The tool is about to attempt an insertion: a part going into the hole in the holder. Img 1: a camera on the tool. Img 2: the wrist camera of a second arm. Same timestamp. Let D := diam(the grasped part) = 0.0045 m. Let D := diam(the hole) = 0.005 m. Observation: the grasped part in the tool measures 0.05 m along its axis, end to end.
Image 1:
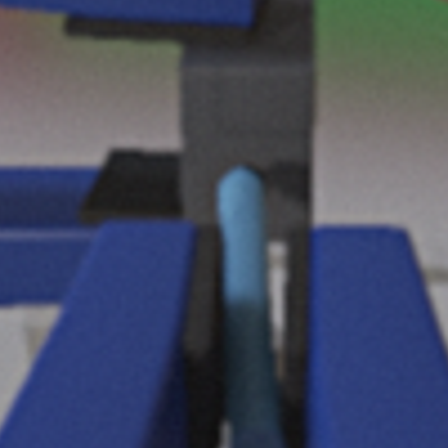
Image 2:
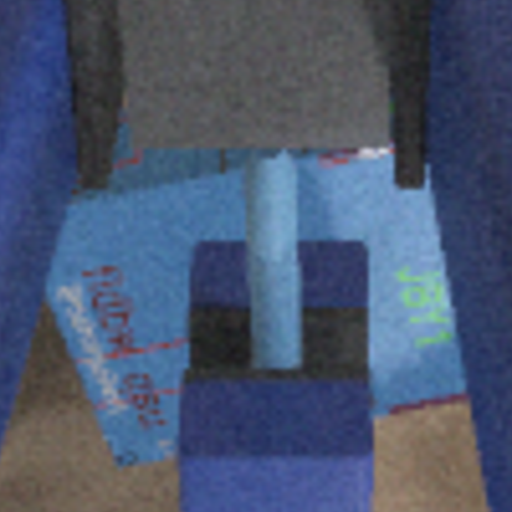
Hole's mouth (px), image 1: (247, 187)
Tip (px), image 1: (241, 179)
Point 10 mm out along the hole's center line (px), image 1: (243, 230)
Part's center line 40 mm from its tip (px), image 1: (252, 385)
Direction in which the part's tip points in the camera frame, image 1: [-0.06, -0.55, 0.84]
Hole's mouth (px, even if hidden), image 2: (223, 94)
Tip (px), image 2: (268, 147)
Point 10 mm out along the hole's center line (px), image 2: (227, 181)
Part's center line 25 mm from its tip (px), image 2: (276, 331)
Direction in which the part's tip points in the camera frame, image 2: [0.00, -0.74, -0.67]
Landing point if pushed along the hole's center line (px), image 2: (267, 96)
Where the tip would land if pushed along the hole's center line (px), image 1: (243, 156)

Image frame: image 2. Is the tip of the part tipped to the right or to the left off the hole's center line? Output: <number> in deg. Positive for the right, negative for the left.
-0.6

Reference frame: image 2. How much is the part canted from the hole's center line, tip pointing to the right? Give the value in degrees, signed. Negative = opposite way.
-0.6

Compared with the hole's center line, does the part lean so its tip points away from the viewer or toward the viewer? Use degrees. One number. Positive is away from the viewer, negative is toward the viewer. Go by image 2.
-3.9

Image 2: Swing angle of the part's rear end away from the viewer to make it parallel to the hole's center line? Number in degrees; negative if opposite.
-3.9
